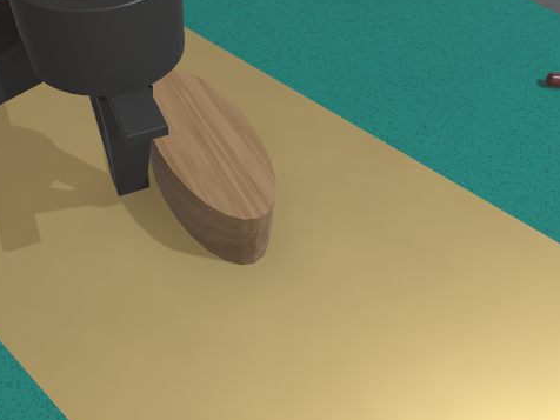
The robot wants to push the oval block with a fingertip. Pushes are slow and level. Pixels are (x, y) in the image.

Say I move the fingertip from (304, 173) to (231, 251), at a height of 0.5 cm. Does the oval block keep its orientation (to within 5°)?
No.
